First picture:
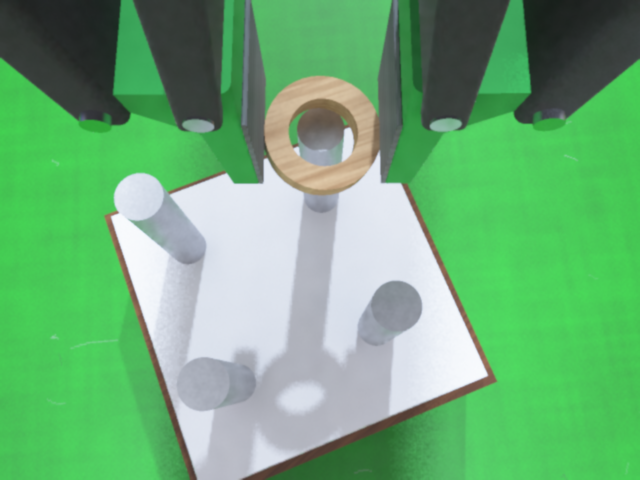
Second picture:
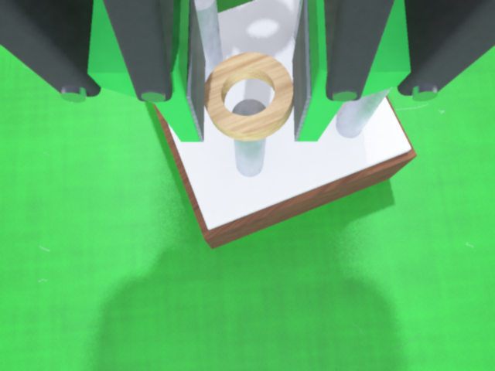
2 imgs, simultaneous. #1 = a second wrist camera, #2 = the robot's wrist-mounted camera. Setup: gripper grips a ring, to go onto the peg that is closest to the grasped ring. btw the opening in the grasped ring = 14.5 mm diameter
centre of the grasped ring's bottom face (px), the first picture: (320, 140)
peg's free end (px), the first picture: (320, 128)
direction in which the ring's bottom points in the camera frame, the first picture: [-0.13, 0.15, 0.98]
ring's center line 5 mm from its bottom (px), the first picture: (323, 132)
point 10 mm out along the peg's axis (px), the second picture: (249, 101)
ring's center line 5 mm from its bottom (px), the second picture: (247, 92)
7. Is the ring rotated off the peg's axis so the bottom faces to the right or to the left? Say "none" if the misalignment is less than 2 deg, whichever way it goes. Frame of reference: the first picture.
left
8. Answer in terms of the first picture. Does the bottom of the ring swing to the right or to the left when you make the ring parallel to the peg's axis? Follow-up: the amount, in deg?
right, 7.5 deg
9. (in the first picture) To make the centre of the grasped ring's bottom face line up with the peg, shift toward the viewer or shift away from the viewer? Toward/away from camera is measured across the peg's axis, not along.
away
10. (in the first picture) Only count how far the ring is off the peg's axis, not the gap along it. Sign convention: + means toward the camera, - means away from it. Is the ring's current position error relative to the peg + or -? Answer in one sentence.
The error is +.
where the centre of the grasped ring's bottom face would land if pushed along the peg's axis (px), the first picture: (320, 144)
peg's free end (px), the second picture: (249, 116)
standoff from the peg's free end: 2.0 mm
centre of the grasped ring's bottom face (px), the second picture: (250, 101)
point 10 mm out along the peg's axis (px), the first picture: (320, 108)
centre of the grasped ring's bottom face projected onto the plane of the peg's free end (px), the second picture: (250, 104)
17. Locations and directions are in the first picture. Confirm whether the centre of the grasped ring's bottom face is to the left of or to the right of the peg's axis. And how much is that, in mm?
left, 0.2 mm
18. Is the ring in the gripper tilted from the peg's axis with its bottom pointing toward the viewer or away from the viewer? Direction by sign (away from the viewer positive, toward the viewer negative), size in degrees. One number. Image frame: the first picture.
5.0
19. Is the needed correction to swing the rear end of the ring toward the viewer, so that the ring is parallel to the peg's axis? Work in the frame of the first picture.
no
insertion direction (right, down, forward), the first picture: [0.00, 0.23, 0.97]
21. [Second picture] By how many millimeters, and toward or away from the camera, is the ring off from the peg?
3.6 mm away from the camera.
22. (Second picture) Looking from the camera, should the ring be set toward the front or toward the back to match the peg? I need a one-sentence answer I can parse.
It should be set toward the front.
